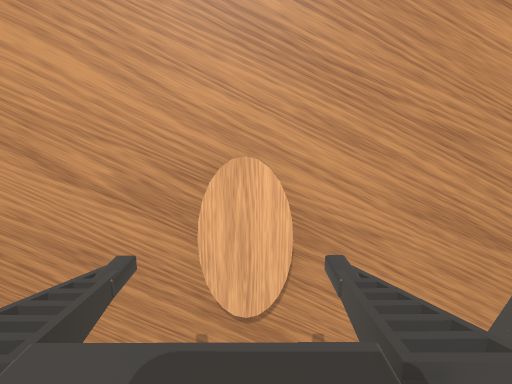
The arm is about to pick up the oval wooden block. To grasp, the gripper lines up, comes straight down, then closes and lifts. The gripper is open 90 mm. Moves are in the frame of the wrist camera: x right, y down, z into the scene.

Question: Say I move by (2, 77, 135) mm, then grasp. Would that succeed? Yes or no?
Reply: No
